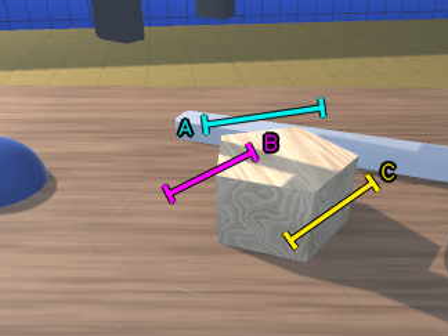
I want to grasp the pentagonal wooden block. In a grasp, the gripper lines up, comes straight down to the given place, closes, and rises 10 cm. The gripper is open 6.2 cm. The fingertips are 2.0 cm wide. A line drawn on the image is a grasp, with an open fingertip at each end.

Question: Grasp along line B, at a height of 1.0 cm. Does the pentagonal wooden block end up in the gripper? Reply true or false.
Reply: false
